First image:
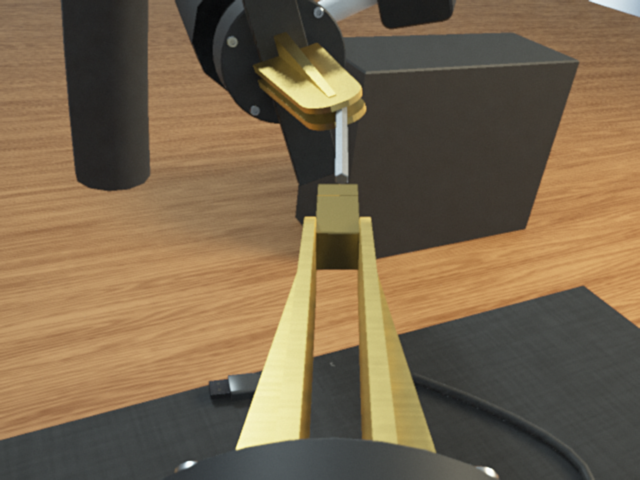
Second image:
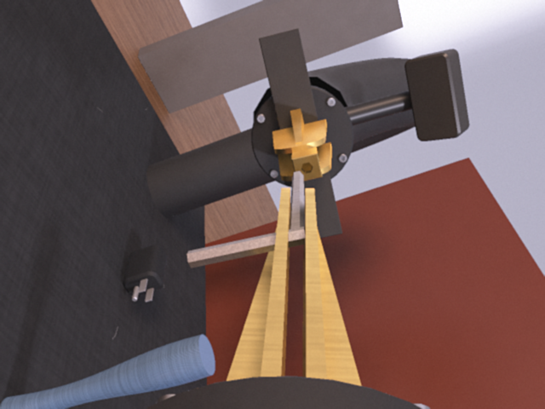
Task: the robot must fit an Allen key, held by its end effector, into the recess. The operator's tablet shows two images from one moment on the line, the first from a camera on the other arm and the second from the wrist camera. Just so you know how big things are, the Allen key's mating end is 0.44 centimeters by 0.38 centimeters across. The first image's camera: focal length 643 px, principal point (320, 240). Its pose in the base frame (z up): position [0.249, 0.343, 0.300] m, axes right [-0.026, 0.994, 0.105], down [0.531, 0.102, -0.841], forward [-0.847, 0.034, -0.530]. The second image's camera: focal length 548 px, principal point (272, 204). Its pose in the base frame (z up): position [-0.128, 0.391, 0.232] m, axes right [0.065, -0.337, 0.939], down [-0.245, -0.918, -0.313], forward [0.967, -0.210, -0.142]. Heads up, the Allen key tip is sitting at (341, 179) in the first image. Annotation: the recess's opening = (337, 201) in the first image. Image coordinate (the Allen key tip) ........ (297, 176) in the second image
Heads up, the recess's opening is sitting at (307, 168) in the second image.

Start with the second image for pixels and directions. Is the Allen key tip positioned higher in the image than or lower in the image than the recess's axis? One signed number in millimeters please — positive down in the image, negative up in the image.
-0.3
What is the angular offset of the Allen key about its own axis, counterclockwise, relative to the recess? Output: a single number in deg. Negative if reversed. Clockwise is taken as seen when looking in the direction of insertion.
0
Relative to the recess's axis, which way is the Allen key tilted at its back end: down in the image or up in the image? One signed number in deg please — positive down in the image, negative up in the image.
0
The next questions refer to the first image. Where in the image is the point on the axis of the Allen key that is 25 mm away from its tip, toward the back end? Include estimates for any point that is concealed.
(341, 144)
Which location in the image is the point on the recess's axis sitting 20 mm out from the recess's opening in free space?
(338, 168)
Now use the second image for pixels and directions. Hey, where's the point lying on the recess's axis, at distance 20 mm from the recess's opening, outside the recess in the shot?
(307, 177)
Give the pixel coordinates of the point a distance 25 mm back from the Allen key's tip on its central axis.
(297, 190)
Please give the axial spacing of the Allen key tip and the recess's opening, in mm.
19.7
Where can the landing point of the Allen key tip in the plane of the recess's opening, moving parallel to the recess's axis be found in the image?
(298, 167)
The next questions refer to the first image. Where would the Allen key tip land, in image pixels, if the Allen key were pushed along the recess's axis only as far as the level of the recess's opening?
(341, 213)
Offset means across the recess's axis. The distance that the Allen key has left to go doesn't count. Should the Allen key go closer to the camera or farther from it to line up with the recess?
Closer
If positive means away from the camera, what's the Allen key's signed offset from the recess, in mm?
+3.6 mm
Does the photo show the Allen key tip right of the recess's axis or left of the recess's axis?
Right
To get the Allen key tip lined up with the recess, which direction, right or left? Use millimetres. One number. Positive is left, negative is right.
+1.1
